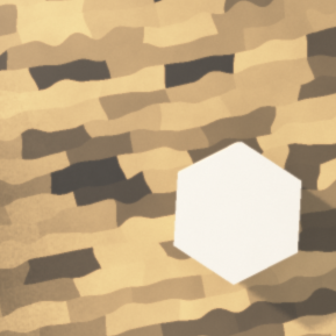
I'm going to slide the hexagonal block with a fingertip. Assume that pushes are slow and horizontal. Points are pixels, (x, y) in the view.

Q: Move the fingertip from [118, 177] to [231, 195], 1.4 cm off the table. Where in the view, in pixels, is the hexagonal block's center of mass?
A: [234, 209]

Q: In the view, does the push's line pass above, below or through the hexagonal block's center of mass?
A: Above it

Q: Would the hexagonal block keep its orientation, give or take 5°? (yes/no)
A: no
